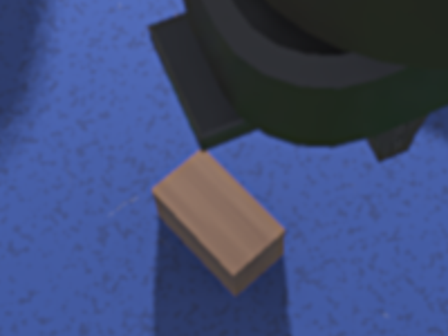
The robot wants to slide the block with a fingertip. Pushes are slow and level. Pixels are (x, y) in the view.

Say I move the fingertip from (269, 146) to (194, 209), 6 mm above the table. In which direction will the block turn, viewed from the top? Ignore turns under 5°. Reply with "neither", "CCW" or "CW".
CCW
